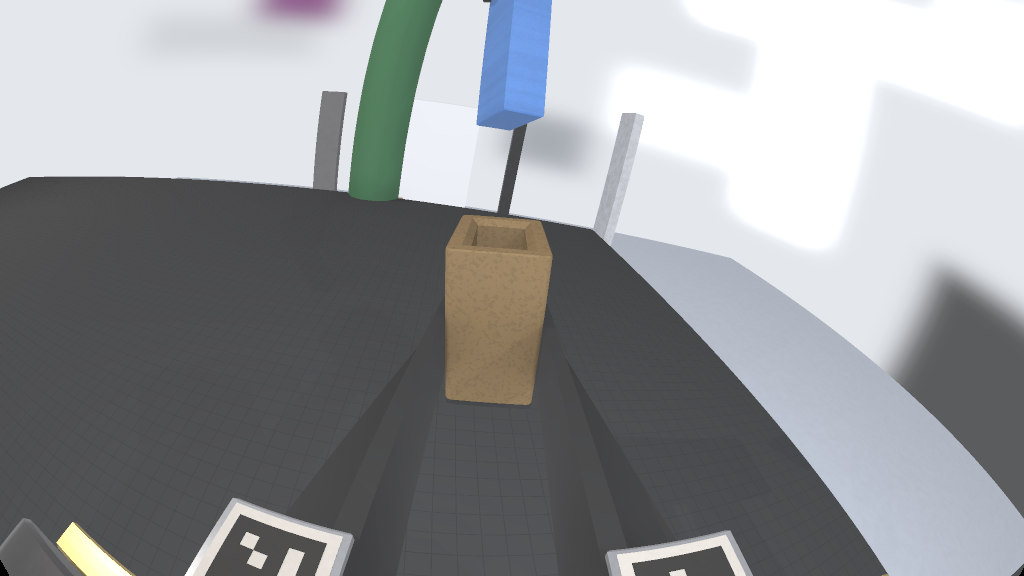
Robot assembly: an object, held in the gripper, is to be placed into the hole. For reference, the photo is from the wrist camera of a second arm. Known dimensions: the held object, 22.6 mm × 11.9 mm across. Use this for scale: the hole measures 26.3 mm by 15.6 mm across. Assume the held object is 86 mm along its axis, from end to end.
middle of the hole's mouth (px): (500, 231)
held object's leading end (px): (507, 121)
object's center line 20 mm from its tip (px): (513, 60)
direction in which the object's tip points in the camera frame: [-0.08, 0.98, 0.17]
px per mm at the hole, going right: 3.4
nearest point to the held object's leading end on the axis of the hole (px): (510, 121)
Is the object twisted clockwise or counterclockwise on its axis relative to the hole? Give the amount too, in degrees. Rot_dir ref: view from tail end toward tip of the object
22° counterclockwise
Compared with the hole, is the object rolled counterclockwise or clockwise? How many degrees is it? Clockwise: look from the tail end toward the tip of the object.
22° counterclockwise
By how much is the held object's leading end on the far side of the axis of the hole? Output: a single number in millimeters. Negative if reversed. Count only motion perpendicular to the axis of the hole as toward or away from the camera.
5.8
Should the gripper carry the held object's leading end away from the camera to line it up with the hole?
no
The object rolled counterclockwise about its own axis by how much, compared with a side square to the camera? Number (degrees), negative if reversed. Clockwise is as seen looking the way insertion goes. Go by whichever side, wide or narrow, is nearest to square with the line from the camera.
22
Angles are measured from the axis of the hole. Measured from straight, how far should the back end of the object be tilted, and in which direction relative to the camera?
13°, toward the camera
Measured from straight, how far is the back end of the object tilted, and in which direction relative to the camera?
13°, away from the camera
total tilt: 13°
